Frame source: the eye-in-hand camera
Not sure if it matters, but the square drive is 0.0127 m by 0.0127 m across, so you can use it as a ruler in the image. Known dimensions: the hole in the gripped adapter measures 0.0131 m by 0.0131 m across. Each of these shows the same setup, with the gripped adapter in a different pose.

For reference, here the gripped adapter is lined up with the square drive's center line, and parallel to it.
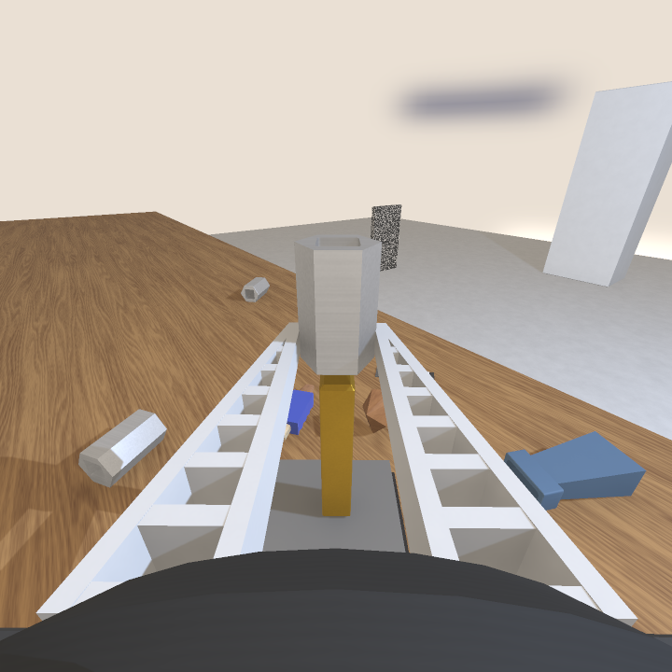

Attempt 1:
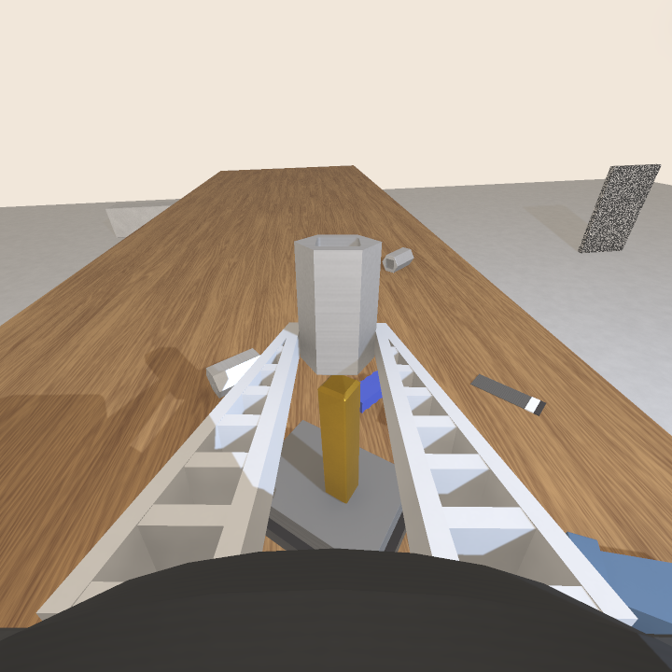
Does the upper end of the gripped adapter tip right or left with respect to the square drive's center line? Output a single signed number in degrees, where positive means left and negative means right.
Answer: -2
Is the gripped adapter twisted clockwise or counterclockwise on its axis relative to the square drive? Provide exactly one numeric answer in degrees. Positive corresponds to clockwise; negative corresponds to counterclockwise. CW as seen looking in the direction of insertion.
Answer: -32
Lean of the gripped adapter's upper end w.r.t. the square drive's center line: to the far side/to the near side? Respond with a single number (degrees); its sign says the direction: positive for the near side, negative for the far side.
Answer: -7
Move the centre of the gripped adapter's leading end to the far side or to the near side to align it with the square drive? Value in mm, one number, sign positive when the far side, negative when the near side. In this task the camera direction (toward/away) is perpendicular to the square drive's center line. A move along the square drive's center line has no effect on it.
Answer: 3.3
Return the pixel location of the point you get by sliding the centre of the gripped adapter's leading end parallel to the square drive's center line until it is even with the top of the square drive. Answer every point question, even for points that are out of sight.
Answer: [338, 388]
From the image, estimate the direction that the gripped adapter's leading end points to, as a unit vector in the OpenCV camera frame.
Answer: [0.00, 0.89, 0.45]
